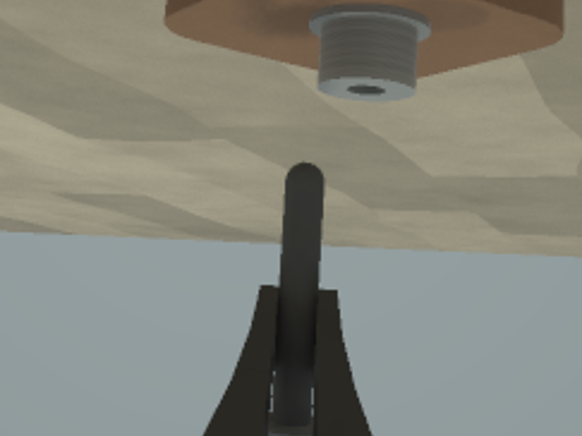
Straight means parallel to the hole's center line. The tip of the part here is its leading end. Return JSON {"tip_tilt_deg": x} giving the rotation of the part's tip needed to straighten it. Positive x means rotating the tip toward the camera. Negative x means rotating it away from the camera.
{"tip_tilt_deg": -11}
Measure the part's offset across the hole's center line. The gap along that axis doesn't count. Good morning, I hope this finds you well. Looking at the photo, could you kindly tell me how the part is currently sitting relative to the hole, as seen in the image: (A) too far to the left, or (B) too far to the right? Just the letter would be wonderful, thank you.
A
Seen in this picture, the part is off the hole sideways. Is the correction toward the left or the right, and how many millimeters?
Toward the right, 9 mm
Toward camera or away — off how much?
7 mm toward the camera.
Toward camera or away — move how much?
7 mm away from the camera.
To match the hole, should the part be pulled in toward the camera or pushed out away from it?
Pushed out
